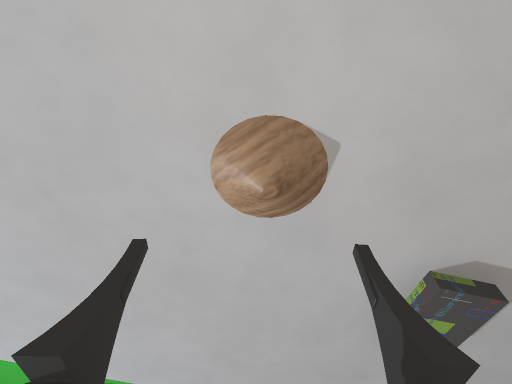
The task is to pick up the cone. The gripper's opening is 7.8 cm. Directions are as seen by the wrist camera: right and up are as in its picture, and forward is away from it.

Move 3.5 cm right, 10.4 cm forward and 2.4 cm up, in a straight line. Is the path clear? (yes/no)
no
